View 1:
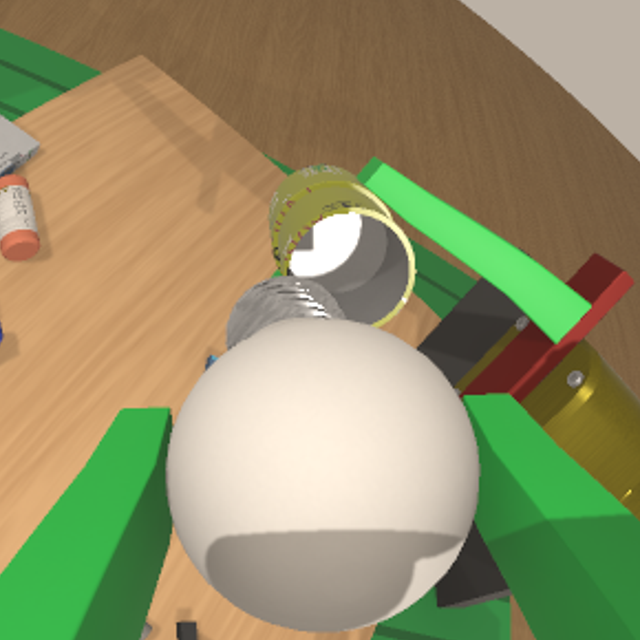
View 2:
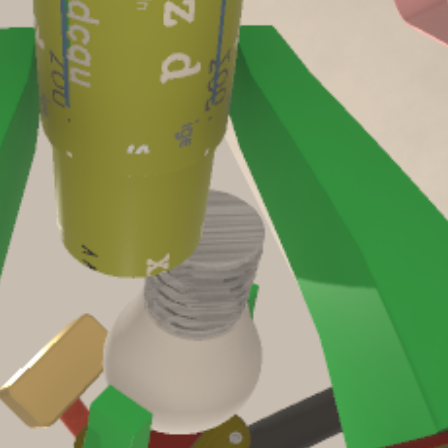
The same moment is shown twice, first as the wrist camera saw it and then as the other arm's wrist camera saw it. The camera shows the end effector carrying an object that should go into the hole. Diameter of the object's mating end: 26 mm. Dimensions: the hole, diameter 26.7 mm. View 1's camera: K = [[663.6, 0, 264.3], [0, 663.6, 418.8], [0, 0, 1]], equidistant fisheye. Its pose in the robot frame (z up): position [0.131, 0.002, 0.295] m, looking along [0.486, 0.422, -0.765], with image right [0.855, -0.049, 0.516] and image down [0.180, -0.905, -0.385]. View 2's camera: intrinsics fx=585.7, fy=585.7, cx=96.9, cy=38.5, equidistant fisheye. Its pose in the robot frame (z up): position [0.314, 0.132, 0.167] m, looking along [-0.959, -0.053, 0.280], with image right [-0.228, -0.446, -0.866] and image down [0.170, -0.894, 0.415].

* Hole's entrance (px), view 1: [350, 272]
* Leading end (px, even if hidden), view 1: [285, 330]
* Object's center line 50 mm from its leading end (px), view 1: [318, 459]
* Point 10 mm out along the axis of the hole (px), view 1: [357, 286]
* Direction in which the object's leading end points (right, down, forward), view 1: [-0.07, -0.50, 0.86]
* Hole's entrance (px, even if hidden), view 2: [130, 221]
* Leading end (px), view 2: [209, 224]
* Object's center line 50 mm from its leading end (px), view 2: [184, 350]
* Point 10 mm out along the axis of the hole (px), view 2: [129, 252]
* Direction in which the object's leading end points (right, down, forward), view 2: [0.01, -0.90, -0.44]
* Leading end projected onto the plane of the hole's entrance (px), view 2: [212, 203]
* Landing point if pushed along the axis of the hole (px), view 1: [284, 319]

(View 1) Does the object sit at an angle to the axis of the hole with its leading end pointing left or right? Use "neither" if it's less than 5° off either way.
neither

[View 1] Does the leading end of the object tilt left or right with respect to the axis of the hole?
Left

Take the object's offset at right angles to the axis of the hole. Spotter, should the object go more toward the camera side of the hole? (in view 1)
Yes

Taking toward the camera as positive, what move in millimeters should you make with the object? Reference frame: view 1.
6.2 mm

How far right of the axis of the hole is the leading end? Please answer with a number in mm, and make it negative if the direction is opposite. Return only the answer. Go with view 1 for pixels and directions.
-16.9

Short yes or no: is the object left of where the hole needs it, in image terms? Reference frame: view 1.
Yes

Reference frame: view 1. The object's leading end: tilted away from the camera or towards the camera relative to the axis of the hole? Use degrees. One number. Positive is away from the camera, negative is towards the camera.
-1

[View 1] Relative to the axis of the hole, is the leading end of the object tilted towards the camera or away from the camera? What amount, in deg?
Towards, 1°

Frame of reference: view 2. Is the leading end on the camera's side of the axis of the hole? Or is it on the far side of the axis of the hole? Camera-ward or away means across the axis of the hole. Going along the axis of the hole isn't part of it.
Far side

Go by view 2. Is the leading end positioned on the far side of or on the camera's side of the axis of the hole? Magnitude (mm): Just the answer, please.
Far side, 7.4 mm
